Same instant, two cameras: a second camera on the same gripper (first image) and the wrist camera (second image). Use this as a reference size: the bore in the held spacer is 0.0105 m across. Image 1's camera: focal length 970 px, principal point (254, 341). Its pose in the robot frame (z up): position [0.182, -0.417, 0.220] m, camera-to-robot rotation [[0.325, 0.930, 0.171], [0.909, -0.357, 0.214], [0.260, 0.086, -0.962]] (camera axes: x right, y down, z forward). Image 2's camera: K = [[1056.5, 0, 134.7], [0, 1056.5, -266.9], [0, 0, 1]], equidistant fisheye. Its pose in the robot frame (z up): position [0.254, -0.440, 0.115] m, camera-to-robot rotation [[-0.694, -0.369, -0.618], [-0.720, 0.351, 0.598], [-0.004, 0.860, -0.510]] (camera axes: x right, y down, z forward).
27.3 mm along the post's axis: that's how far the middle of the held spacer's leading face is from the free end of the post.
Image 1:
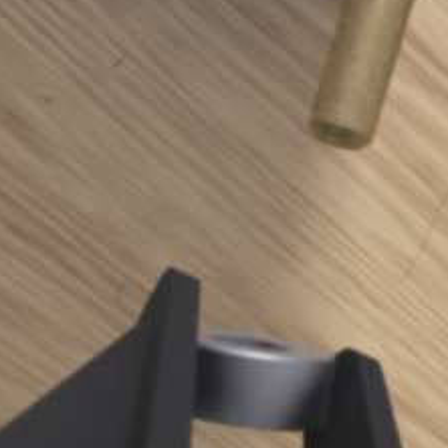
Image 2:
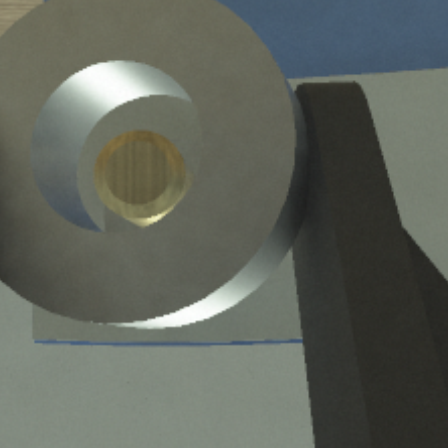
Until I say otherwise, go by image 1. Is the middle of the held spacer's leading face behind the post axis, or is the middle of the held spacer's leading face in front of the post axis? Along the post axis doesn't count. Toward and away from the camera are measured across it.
In front

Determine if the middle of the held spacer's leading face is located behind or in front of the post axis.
In front

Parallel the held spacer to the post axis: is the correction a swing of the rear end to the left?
Yes

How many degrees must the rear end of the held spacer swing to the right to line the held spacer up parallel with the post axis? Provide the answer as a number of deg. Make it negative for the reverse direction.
-8

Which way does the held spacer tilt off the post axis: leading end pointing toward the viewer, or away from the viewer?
Toward
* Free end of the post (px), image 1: (337, 142)
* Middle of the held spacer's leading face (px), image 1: (249, 342)
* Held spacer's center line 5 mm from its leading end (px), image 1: (243, 382)
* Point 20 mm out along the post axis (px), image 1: (292, 294)
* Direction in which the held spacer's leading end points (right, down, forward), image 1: [0.15, -0.98, -0.11]
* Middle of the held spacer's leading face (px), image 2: (152, 170)
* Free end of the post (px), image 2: (137, 172)
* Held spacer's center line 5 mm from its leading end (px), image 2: (131, 156)
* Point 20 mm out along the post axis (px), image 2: (103, 141)
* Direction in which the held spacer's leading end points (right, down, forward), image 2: [0.28, 0.54, 0.80]
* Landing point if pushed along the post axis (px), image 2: (186, 205)
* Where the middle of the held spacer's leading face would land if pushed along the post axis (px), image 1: (313, 128)
